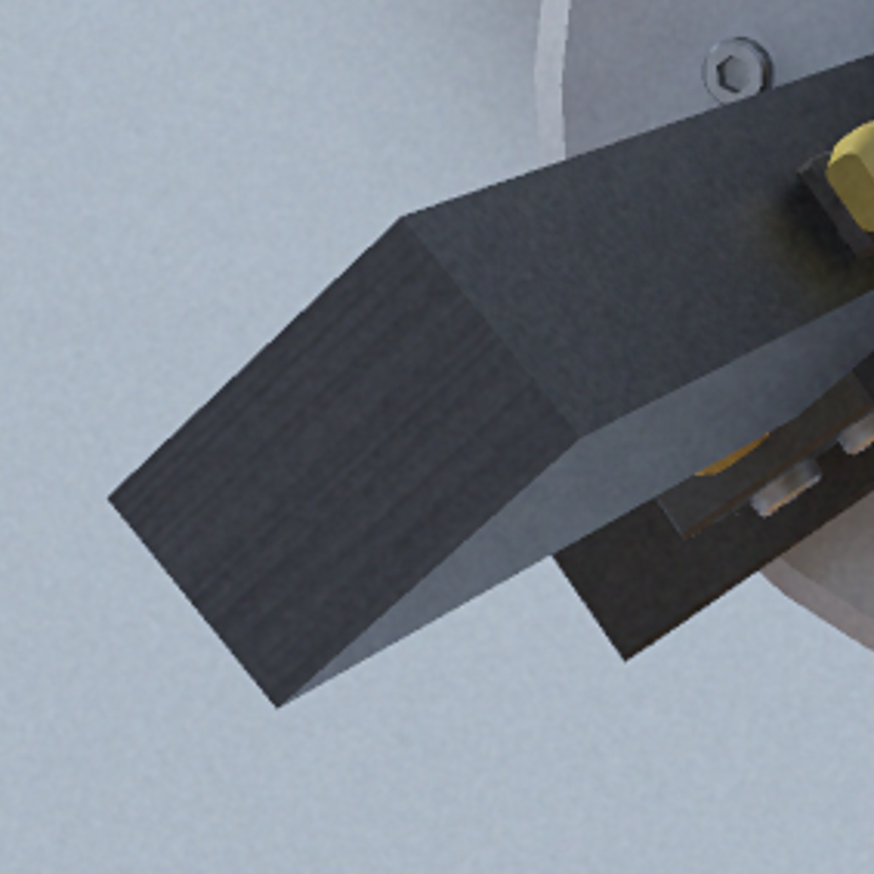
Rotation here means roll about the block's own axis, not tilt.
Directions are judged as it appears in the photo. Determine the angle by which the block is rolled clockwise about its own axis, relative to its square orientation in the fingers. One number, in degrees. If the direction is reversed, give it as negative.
-5
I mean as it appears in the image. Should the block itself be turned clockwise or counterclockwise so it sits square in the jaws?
Clockwise
